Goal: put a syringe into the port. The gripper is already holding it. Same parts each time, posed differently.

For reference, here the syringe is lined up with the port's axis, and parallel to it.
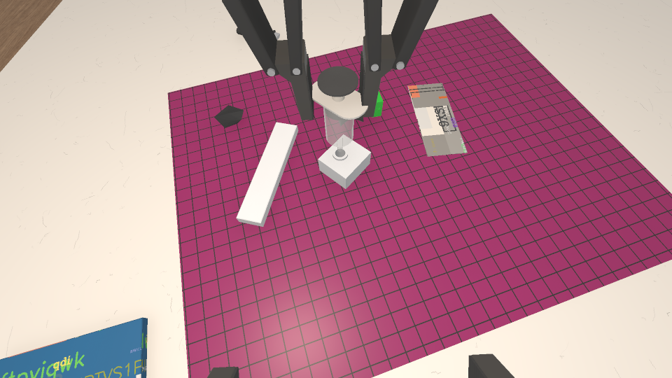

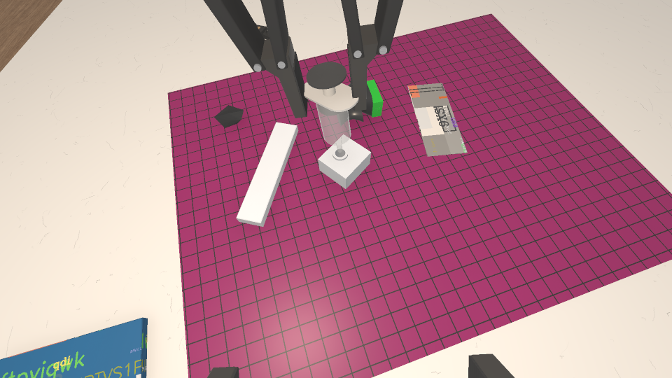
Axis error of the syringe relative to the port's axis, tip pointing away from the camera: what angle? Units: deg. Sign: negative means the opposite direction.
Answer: -5
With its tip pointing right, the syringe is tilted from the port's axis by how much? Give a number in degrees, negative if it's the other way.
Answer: 6
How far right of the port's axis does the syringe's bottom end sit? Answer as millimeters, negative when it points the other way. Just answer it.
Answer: 0.0
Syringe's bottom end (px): (340, 150)

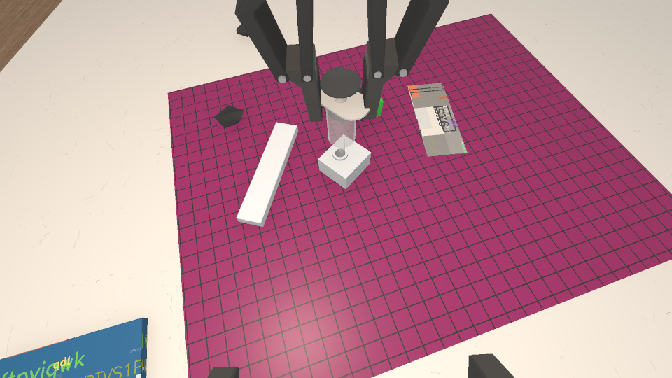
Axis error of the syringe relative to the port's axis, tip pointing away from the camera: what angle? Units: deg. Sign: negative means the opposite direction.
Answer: 0
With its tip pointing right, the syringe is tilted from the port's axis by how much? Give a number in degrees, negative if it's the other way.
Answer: 0
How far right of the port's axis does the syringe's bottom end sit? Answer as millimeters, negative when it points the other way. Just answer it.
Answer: 1.8
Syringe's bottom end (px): (342, 150)

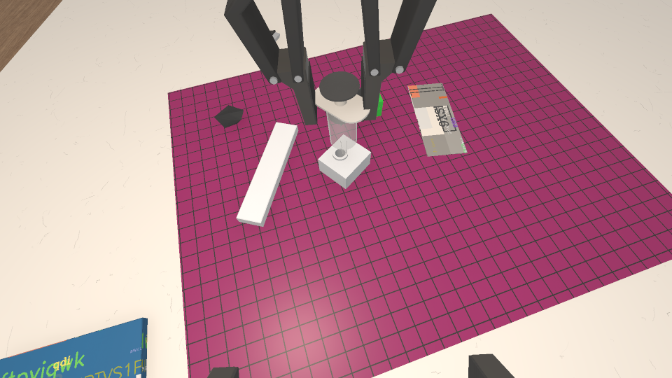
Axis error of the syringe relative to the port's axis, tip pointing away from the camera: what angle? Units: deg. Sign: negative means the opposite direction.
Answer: 0
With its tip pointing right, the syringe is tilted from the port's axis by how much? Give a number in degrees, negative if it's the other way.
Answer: 2
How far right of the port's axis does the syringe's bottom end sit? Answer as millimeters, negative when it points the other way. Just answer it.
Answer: 4.1
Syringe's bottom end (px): (344, 152)

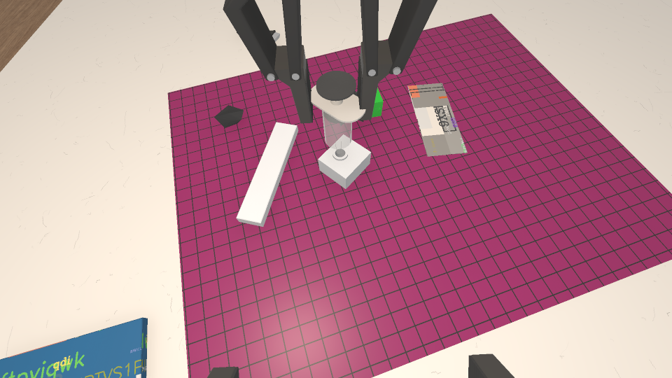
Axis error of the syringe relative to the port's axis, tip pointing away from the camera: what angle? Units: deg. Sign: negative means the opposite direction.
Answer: 0
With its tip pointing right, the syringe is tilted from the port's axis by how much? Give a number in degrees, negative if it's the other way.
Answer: 0
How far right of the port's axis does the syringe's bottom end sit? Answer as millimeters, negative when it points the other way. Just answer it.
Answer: -1.2
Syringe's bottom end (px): (338, 152)

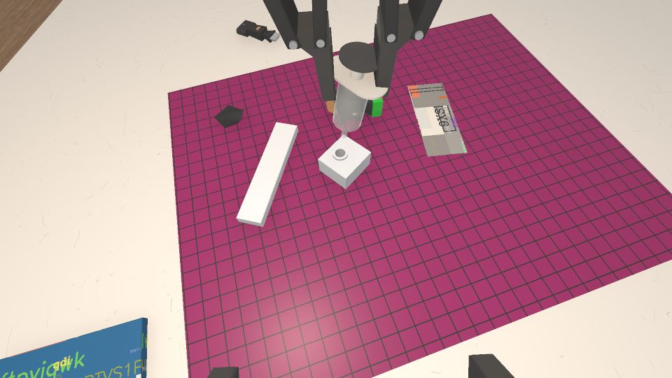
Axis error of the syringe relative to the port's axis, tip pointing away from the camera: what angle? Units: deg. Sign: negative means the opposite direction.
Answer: -1
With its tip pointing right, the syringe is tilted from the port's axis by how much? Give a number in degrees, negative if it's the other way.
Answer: -8
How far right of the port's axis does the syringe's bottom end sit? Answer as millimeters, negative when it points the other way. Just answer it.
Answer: 3.4
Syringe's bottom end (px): (343, 136)

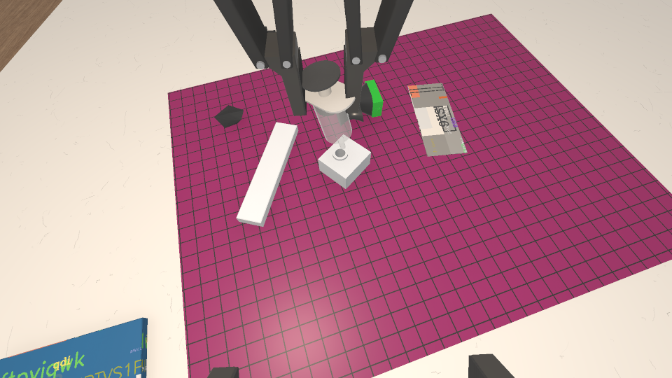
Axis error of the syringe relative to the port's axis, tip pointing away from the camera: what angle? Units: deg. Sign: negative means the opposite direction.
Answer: -1
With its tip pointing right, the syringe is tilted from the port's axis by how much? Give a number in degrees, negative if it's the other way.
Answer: 11
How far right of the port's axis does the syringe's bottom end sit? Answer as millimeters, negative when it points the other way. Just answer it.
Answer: 2.7
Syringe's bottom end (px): (343, 147)

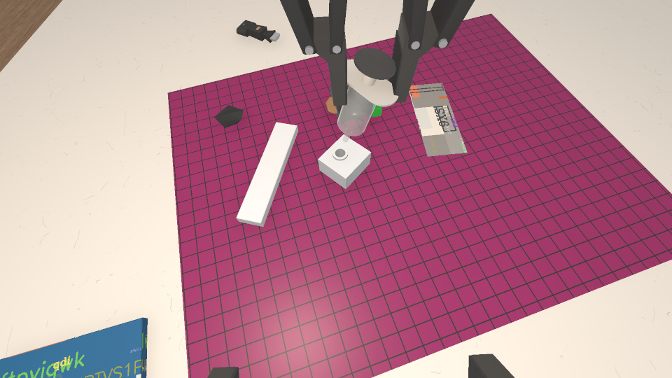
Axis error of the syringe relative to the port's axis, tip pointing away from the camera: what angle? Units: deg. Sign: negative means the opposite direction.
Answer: -1
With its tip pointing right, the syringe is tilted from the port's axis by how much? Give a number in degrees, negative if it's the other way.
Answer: -14
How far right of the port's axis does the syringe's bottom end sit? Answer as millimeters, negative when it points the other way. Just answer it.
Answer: 4.6
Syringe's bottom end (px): (345, 140)
